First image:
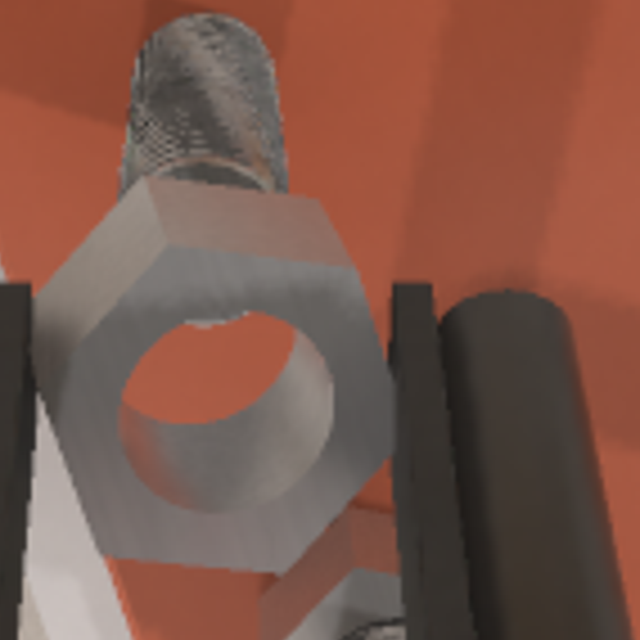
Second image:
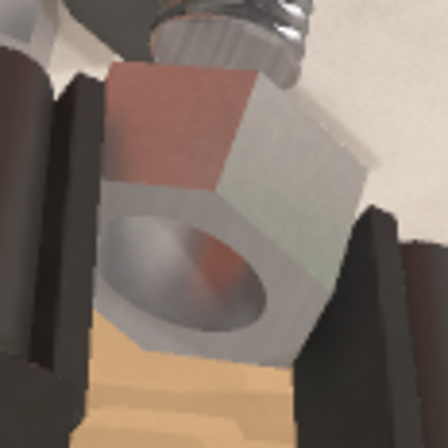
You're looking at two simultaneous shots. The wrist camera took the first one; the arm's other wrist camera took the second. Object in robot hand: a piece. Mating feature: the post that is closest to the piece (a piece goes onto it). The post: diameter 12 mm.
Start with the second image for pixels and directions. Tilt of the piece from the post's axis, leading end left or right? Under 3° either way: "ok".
Right

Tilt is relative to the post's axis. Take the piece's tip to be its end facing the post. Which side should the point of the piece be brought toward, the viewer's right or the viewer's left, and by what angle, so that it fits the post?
The viewer's left, 8°

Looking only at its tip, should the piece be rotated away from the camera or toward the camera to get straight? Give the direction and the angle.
Toward the camera, 8°

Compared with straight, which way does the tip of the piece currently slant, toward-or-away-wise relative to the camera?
Away from the camera

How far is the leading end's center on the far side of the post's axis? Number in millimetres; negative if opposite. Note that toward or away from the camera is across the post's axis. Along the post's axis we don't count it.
-2.1
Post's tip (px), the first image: (202, 243)
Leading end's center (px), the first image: (197, 330)
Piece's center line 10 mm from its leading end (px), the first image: (226, 410)
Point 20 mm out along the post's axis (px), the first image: (201, 373)
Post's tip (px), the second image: (223, 63)
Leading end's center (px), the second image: (222, 153)
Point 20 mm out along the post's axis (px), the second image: (168, 320)
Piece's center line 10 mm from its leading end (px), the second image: (178, 272)
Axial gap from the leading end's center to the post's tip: 8.2 mm
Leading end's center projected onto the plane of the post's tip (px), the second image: (243, 53)
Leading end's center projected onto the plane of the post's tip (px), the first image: (198, 279)

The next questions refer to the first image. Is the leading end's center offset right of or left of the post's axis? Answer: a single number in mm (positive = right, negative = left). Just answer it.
-0.3

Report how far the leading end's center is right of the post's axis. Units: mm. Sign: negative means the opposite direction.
-0.3

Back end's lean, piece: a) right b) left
a

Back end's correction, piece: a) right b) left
b
